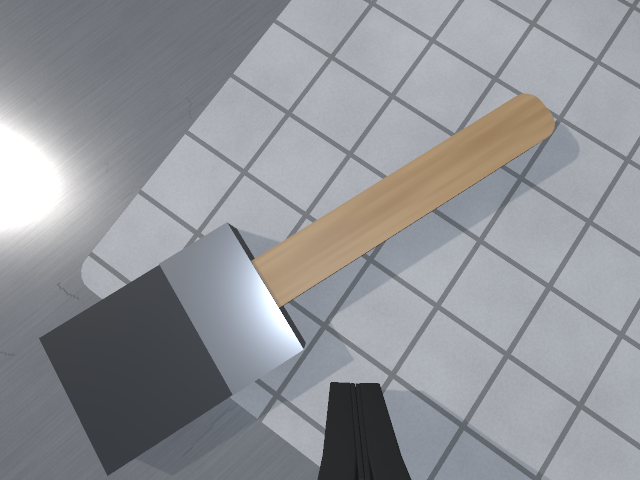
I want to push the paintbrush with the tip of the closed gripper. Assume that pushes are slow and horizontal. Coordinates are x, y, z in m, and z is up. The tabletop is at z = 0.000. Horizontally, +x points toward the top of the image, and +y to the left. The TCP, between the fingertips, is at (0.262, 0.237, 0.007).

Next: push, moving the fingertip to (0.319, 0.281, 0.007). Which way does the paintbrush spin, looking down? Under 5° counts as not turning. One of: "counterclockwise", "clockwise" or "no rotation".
clockwise

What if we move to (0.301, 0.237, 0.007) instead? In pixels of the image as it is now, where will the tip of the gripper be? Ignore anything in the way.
(351, 288)

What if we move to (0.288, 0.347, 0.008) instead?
(25, 328)
